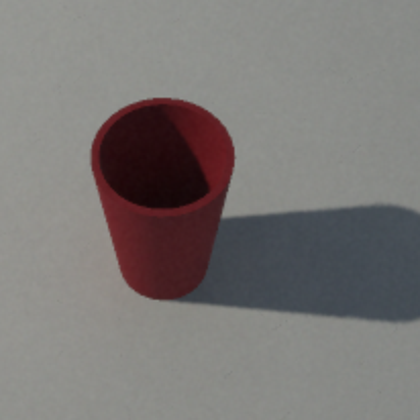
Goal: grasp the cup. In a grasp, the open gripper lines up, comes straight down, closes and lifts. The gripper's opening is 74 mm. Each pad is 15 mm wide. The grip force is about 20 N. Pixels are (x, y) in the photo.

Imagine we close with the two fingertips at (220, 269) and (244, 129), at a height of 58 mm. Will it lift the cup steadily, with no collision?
No
